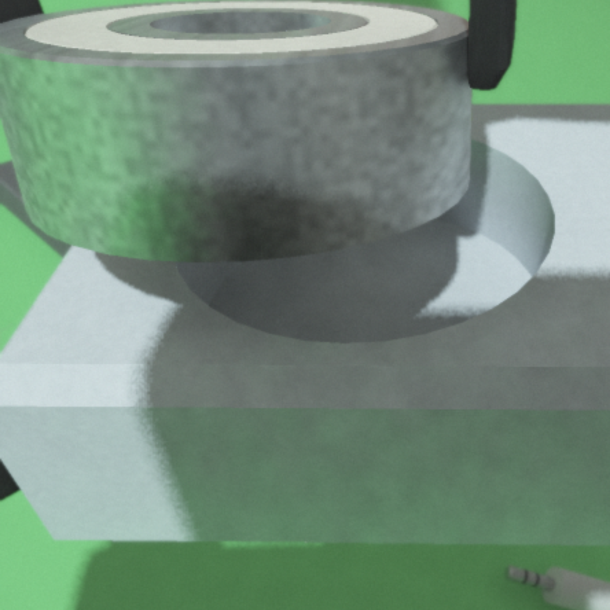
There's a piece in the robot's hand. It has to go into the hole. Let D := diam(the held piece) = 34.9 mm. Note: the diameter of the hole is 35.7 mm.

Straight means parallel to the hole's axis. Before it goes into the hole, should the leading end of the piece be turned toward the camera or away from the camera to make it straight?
away
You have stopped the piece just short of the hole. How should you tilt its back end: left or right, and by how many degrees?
Left, 4°
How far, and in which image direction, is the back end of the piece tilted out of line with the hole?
4° to the right
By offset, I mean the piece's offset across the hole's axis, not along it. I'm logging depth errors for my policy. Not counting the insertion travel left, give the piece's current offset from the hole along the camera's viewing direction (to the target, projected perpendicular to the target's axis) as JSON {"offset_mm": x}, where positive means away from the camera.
{"offset_mm": -3.5}
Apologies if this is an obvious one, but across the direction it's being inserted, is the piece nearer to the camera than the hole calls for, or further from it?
nearer
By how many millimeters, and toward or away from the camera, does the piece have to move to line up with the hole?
3.5 mm away from the camera.
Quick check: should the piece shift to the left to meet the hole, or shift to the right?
It should shift to the right.
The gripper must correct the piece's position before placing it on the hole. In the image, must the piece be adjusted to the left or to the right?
To the right
